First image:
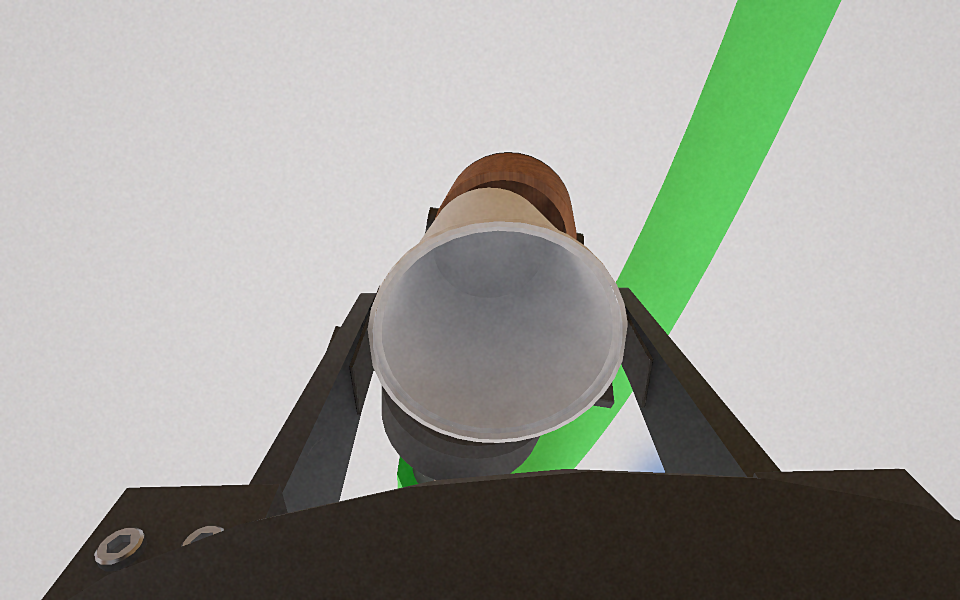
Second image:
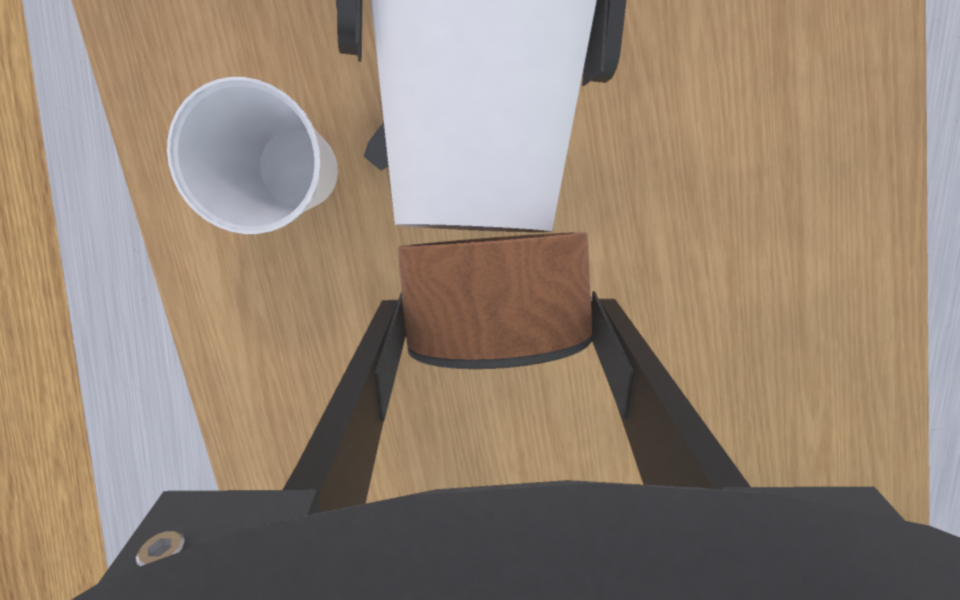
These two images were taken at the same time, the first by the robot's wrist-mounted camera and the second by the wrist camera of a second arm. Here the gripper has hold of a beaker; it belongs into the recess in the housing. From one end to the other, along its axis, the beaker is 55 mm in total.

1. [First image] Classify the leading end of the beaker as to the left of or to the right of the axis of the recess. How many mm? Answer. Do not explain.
4.1 mm left
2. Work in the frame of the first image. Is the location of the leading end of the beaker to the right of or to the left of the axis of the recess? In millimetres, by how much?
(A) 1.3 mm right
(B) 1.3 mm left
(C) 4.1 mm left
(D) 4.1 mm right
C
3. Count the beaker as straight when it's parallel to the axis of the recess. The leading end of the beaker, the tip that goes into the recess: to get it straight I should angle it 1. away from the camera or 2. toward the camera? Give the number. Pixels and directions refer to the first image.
2
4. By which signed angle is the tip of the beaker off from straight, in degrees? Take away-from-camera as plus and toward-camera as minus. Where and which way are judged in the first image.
+2°
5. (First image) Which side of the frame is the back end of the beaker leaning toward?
Right
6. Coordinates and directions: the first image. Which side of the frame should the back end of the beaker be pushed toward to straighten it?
Left
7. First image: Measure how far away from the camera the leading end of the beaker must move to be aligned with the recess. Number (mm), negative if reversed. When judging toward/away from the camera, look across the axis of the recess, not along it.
-1.1
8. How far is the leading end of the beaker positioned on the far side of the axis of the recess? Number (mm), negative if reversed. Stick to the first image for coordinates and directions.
1.1
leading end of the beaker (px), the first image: [489, 246]
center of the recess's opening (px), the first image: [503, 242]
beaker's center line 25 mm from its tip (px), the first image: [492, 282]
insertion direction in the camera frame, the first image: [0.11, -0.47, 0.88]
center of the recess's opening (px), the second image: [491, 239]
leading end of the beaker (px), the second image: [473, 228]
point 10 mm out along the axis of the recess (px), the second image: [488, 195]
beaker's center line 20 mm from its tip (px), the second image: [477, 139]
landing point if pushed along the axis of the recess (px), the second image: [474, 240]
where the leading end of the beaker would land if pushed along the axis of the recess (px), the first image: [489, 243]
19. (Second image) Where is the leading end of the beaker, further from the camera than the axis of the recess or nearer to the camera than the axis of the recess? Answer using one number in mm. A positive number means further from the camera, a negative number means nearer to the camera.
-1.1
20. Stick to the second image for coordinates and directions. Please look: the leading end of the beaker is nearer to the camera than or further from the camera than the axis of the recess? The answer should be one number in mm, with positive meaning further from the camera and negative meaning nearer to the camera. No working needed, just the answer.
-1.1
